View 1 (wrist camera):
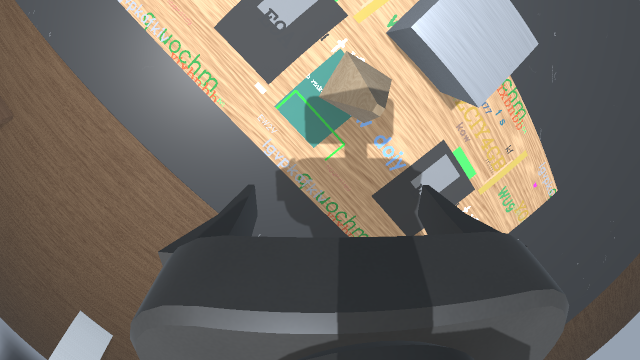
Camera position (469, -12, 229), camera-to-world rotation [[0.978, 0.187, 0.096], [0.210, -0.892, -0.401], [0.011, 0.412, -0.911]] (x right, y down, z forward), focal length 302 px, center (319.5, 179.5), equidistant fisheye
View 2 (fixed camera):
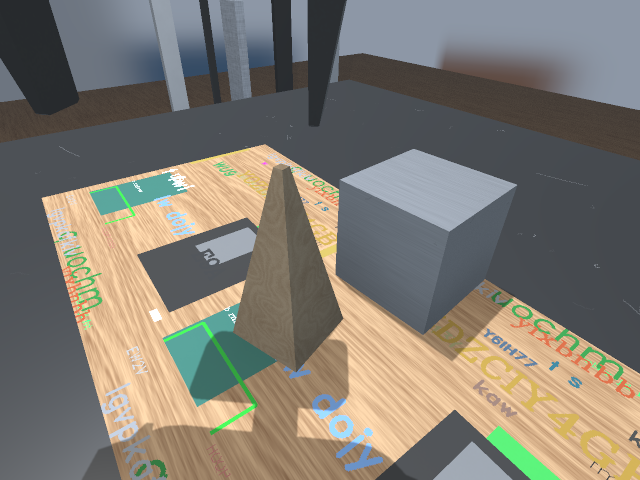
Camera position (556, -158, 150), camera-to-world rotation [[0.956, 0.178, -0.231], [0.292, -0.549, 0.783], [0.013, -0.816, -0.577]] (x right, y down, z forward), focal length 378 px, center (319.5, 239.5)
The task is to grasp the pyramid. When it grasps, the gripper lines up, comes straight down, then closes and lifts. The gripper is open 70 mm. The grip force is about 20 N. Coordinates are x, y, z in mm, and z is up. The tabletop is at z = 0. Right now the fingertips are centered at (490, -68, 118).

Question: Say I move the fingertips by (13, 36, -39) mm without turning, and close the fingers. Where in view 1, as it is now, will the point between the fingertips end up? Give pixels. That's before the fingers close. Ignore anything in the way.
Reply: (376, 106)

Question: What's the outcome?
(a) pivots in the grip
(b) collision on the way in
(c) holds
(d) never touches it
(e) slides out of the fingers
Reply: c

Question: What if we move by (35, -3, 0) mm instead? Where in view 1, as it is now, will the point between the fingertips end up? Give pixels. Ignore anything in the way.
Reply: (414, 218)

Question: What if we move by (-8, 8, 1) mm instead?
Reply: (326, 180)
